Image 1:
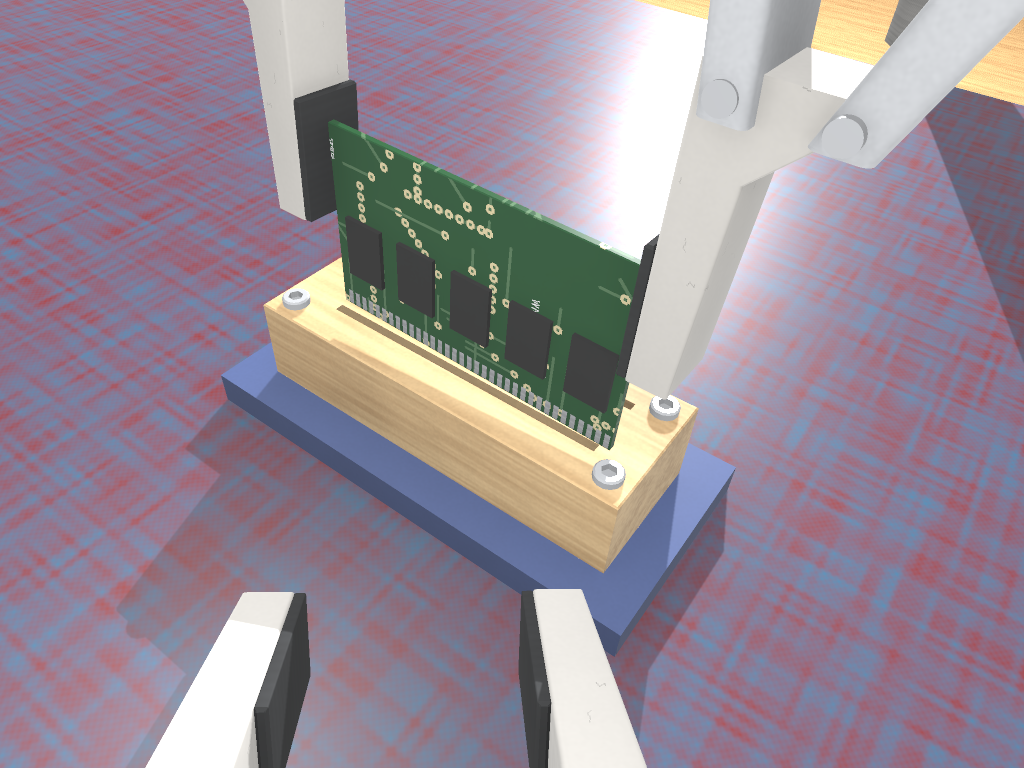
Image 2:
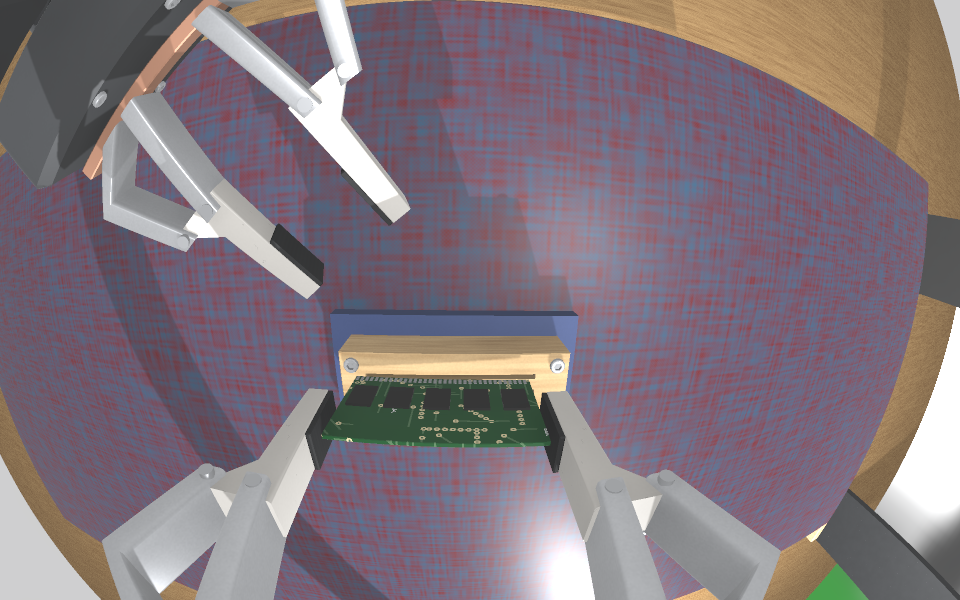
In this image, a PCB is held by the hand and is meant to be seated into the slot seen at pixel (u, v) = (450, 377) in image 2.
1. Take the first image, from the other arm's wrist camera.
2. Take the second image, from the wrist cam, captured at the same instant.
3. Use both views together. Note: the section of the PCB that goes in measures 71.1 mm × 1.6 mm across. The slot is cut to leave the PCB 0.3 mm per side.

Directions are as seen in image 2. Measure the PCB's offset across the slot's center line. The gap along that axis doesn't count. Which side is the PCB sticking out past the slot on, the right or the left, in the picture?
left
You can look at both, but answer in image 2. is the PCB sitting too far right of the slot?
no
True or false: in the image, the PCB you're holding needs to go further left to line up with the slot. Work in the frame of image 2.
False
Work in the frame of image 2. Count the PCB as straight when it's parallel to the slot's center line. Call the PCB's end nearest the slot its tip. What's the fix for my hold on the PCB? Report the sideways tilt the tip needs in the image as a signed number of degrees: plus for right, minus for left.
-1.8°
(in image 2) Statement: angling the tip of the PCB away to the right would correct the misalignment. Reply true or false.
false
